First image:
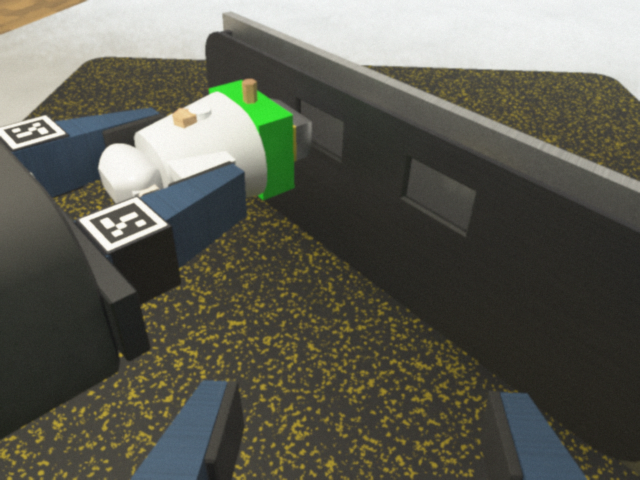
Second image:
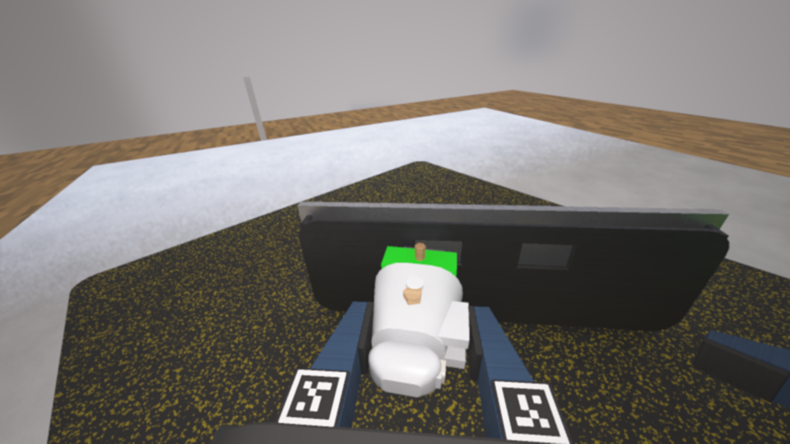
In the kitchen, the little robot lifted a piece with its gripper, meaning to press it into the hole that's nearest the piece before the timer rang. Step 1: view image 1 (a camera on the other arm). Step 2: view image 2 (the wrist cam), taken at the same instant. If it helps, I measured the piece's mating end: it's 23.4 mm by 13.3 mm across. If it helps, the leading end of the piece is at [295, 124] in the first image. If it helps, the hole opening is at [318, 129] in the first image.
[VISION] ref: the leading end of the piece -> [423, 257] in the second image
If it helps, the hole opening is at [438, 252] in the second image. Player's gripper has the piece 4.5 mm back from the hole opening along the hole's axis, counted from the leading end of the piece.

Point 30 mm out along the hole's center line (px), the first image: [249, 154]
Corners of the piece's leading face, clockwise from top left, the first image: [279, 100], [311, 121], [311, 150], [280, 128]
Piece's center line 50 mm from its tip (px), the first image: [166, 167]
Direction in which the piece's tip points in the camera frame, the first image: [0.80, -0.37, 0.47]
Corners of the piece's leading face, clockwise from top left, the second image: [404, 246], [443, 250], [442, 267], [404, 263]
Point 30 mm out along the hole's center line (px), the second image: [438, 293]
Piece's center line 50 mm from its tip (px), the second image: [409, 338]
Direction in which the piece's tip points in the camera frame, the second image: [0.18, -0.54, 0.82]
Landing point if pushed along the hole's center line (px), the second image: [423, 251]
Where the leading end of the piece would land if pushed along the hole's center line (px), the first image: [304, 121]

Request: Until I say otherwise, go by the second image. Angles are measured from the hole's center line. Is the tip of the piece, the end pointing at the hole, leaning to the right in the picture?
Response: Yes

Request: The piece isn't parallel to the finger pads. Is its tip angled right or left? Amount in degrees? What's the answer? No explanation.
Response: Right, 6 degrees

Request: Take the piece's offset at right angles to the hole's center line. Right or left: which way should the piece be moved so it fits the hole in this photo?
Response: right

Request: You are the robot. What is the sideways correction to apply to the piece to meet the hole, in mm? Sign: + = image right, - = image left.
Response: +7.6 mm

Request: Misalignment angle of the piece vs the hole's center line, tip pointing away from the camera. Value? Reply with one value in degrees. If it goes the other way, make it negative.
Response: -1
